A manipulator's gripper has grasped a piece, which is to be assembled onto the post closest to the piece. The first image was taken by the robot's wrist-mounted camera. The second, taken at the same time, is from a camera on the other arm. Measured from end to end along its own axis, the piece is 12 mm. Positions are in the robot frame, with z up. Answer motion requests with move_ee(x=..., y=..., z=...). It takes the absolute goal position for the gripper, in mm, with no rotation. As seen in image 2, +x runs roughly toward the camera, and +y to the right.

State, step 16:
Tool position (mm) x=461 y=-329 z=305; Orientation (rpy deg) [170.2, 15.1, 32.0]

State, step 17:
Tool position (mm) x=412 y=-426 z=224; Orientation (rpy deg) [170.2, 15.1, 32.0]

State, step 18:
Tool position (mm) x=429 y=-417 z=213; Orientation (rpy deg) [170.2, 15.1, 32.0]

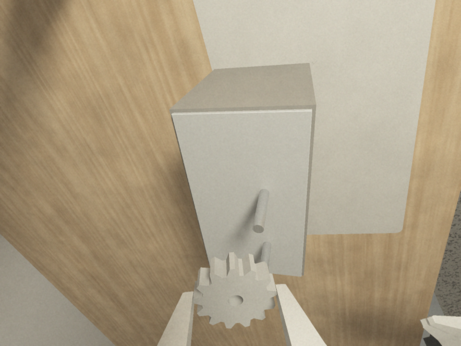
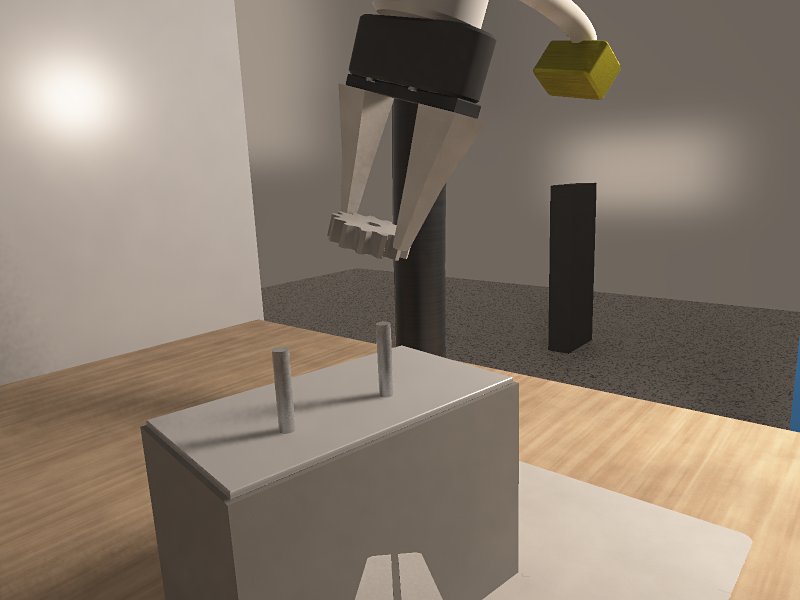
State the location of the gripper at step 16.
x=461 y=-329 z=305
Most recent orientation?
[170.2, 15.1, 32.0]
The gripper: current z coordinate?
213 mm
